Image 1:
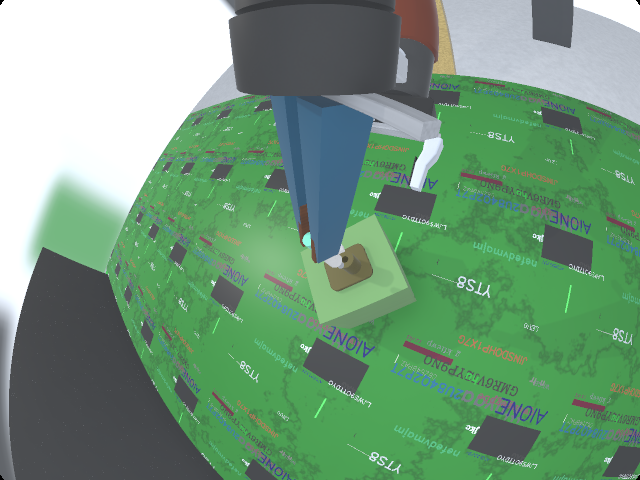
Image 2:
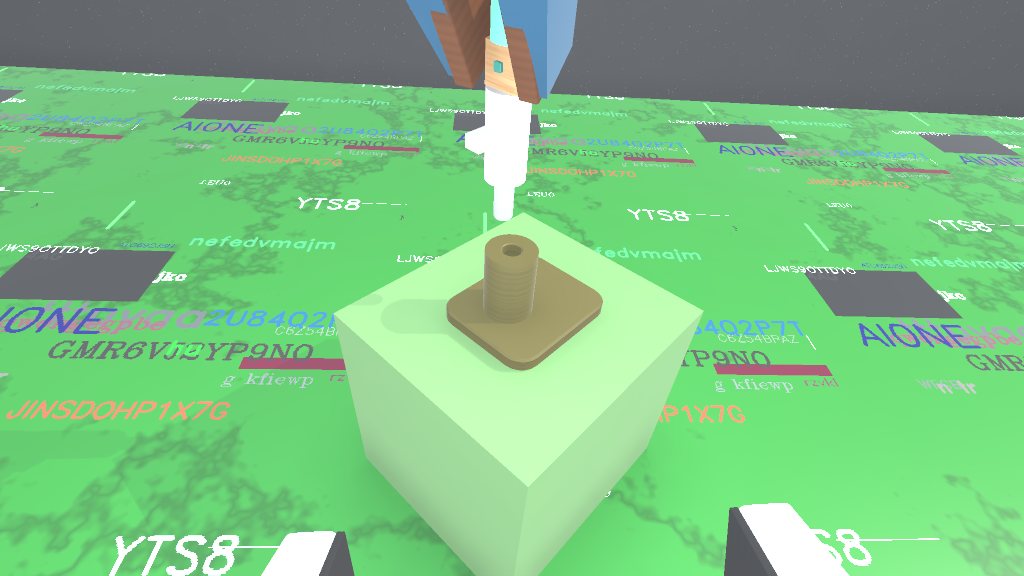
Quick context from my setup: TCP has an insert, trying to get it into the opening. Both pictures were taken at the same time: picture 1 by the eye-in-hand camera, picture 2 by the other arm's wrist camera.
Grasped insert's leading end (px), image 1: (341, 265)
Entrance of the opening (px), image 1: (344, 259)
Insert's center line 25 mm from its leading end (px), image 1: (330, 256)
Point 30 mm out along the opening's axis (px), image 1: (331, 248)
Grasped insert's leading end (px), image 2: (502, 216)
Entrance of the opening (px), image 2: (511, 249)
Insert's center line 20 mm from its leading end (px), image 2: (505, 157)
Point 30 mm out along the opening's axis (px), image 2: (518, 160)
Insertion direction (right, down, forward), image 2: [-0.06, 0.75, 0.65]
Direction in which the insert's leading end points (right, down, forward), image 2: [-0.05, 0.74, 0.67]
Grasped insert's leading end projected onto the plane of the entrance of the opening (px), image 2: (501, 235)
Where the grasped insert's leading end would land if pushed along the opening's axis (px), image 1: (344, 267)

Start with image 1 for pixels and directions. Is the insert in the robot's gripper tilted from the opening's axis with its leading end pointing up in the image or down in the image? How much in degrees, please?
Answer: 0.9 degrees down

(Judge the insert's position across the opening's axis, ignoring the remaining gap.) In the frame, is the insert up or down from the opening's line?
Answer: It's down from the line in the frame.

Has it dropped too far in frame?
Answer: Yes

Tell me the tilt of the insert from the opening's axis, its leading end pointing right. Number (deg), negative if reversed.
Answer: -1.1

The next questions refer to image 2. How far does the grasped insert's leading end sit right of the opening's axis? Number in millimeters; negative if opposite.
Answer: -3.5
